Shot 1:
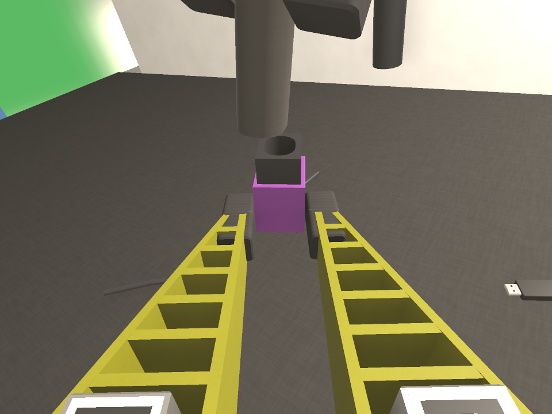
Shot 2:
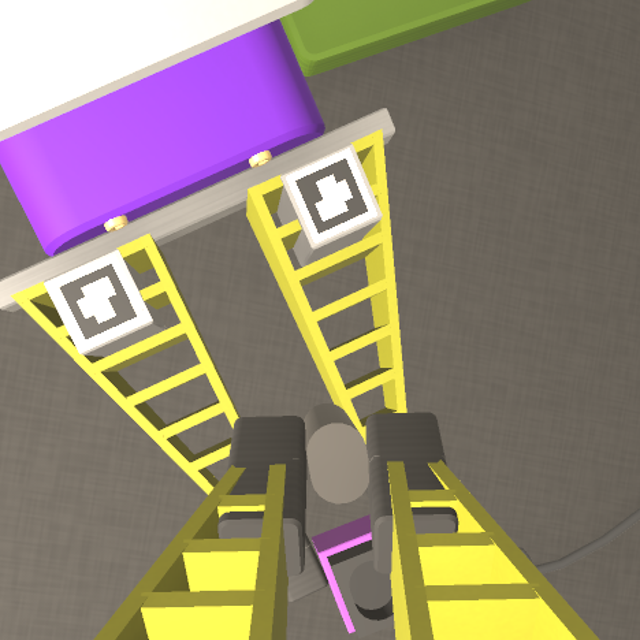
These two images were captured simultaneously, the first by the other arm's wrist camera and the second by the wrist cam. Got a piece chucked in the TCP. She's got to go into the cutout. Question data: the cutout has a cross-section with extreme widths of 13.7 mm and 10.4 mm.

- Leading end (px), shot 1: (262, 125)
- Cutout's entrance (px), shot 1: (279, 145)
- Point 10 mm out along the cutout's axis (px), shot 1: (278, 116)
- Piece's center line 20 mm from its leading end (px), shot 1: (266, 3)
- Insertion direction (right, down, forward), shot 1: [0.03, 0.79, 0.62]
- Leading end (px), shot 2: (328, 436)
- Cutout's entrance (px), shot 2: (375, 590)
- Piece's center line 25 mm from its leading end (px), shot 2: (337, 459)
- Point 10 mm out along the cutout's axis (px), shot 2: (383, 602)
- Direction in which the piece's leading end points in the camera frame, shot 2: [-0.06, -0.19, 0.98]
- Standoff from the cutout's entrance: 24 mm
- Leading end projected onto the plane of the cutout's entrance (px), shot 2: (316, 429)
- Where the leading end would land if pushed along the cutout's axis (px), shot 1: (268, 219)

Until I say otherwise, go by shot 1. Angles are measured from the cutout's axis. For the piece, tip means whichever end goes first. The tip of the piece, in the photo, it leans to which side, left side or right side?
left

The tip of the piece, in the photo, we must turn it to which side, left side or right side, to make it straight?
right

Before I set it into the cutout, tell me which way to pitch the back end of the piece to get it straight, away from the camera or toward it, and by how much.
Toward the camera by 3.2°

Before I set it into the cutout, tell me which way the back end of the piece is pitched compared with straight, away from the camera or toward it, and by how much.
Away from the camera by 3.2°

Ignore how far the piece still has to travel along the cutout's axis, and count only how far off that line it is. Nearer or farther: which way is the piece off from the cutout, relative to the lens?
Nearer

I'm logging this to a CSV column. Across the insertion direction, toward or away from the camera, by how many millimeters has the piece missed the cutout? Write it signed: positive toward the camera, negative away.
37

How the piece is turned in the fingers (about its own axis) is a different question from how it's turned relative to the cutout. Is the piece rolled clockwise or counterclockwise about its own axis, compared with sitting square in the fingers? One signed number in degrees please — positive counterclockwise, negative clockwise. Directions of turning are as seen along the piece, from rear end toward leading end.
8.2

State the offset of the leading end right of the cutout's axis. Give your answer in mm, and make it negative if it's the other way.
-4

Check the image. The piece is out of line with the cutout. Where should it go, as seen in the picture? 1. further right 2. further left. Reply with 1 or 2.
1

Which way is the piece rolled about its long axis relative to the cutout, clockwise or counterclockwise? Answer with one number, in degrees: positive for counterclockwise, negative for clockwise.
-10.5

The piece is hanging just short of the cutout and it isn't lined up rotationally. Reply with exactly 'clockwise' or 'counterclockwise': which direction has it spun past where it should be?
clockwise
